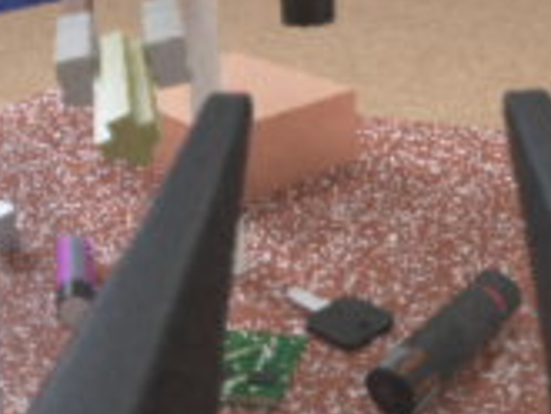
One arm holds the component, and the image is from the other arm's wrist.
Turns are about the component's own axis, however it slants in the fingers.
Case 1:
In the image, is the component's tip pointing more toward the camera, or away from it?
toward
